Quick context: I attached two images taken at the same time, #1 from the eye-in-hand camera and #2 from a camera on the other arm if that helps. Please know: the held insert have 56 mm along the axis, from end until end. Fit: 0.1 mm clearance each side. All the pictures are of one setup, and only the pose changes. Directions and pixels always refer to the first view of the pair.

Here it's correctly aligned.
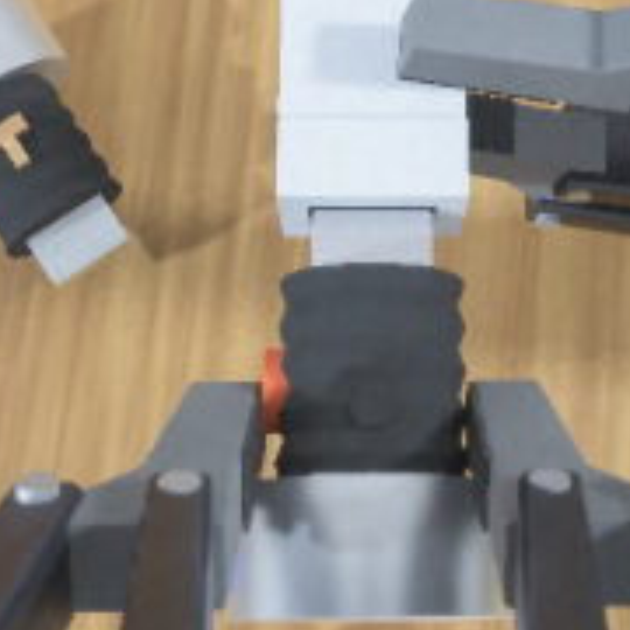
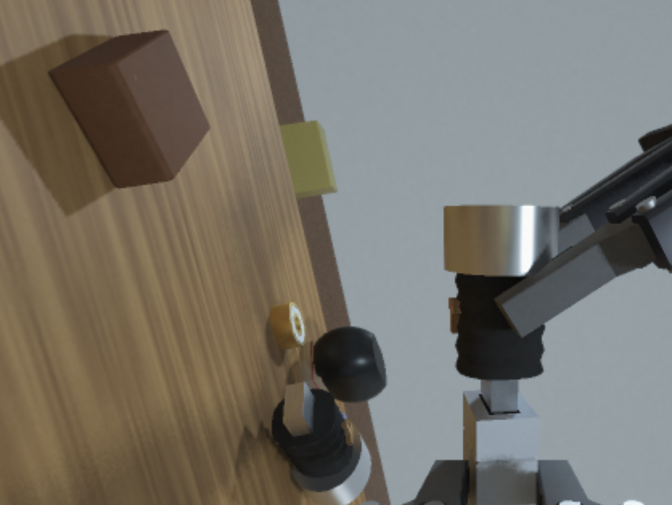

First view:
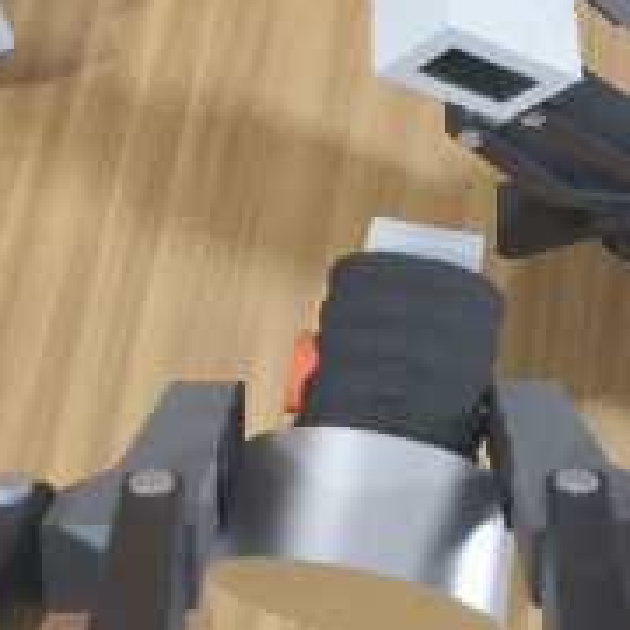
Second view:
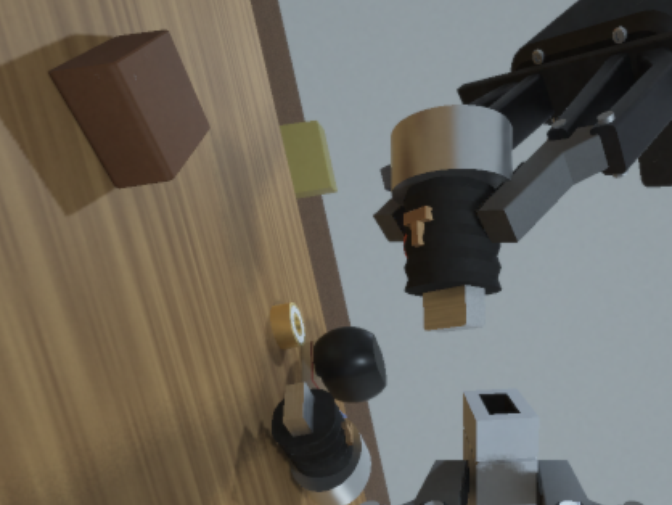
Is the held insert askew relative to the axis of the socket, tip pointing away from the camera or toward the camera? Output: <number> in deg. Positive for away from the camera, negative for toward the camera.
13
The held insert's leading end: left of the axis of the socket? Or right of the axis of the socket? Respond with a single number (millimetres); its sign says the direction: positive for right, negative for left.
-9.3
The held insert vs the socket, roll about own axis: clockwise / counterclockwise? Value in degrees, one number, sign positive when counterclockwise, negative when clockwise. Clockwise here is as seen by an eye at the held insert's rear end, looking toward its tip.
37
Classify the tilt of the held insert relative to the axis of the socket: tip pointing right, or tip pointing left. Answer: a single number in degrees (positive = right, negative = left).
11
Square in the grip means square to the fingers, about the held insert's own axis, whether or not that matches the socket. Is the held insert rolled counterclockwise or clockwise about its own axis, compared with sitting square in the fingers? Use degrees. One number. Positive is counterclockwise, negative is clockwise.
-1
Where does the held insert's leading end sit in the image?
(427, 238)
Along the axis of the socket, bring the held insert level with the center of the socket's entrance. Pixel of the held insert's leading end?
(421, 107)
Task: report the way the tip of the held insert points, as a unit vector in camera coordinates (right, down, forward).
[0.18, -0.81, 0.57]

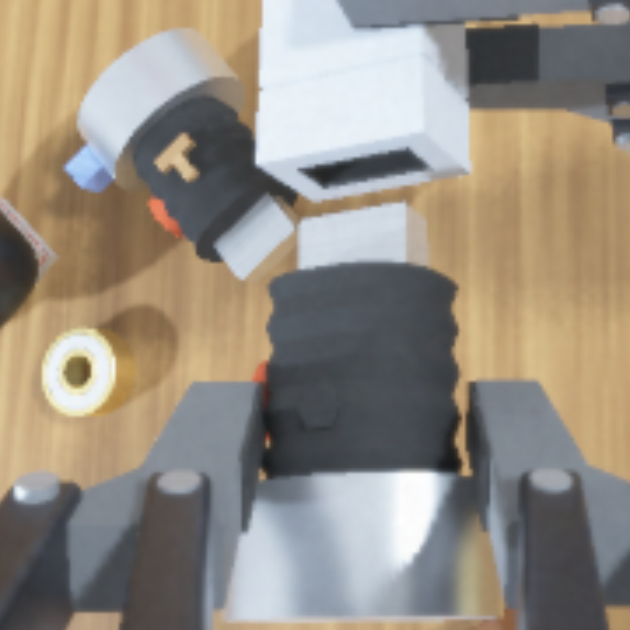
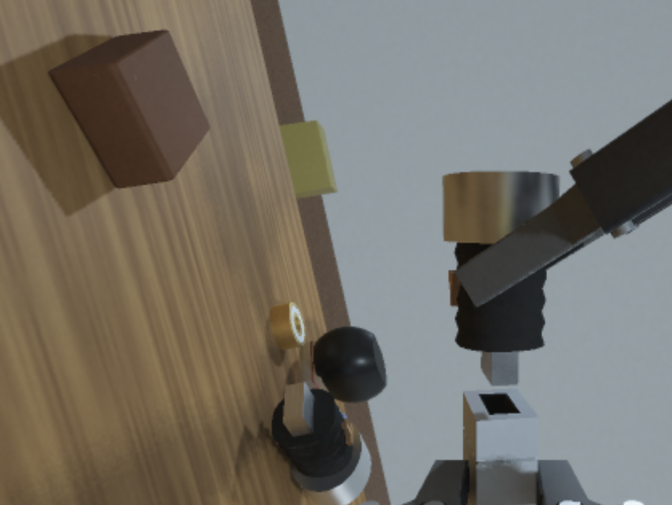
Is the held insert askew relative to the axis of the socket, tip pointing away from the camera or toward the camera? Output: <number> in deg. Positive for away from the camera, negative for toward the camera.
0
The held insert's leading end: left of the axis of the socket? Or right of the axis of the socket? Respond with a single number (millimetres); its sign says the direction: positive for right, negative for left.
-0.1
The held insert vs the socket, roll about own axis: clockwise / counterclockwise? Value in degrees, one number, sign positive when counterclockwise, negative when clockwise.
0
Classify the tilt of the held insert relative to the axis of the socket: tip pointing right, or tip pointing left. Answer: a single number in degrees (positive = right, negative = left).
0
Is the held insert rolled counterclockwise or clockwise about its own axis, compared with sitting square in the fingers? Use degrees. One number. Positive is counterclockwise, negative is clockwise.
27
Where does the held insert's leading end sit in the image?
(363, 218)
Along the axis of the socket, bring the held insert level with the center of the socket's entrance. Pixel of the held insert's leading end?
(363, 169)
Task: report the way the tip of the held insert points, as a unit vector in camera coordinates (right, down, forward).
[-0.01, -0.93, 0.36]
